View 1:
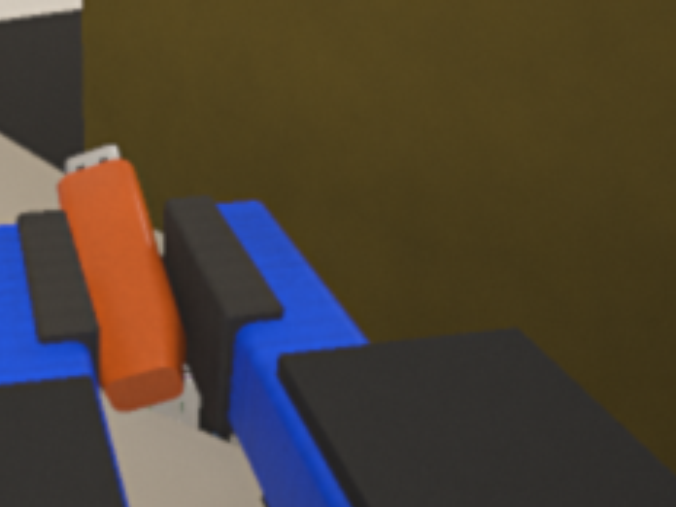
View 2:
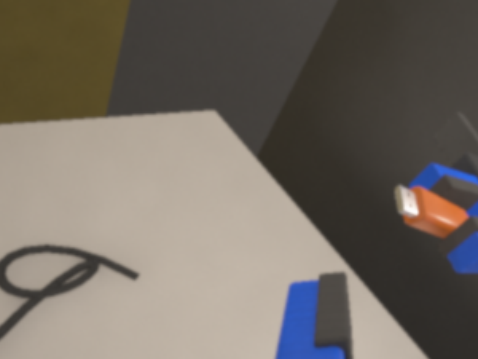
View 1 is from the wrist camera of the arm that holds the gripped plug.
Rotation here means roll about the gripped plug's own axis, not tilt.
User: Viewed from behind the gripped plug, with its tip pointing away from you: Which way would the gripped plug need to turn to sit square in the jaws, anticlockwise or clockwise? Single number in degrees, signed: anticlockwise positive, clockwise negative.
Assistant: -18

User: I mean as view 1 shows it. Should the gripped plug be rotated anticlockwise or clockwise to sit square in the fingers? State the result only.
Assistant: Clockwise
